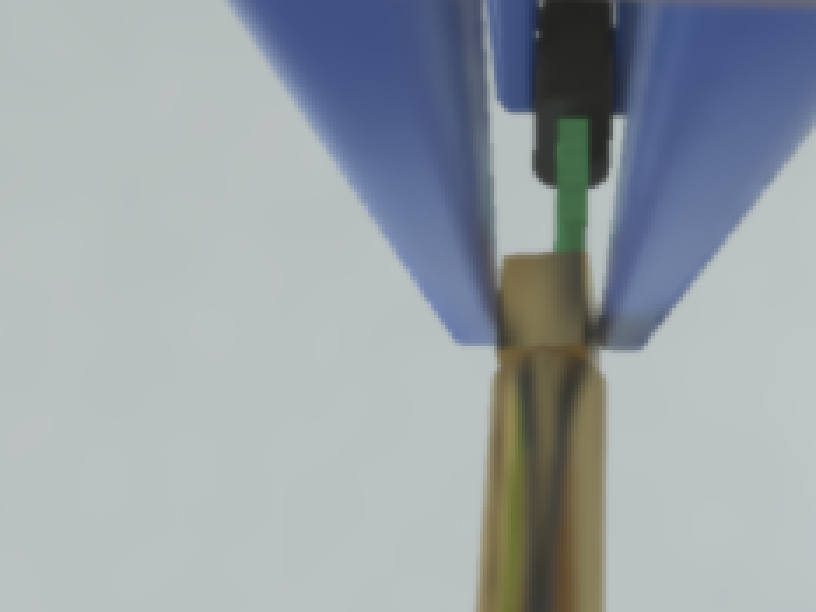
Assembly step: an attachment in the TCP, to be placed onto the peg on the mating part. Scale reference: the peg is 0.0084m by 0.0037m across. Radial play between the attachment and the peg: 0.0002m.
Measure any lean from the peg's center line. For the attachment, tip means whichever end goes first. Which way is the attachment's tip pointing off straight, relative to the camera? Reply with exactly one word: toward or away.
toward

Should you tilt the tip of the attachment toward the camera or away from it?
away

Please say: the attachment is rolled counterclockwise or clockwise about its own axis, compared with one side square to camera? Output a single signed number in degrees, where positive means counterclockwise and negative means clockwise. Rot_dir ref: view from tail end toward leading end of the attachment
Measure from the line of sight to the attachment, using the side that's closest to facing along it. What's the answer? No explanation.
+9

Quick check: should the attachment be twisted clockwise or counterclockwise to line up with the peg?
clockwise

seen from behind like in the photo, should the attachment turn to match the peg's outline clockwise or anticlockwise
clockwise

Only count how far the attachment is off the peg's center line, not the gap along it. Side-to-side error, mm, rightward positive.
-1.8 mm

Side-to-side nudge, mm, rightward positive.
1.8 mm

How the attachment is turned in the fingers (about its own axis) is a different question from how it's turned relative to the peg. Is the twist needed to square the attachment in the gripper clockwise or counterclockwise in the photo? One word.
clockwise
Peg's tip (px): (570, 248)
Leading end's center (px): (553, 292)
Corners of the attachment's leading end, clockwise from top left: (501, 253), (588, 247), (602, 328), (520, 333)
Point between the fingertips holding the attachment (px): (549, 331)
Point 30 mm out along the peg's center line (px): (565, 440)
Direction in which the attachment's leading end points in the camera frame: [0.01, -0.73, 0.68]
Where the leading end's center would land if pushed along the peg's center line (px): (554, 248)
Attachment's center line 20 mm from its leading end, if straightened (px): (548, 422)
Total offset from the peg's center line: 1.8 mm
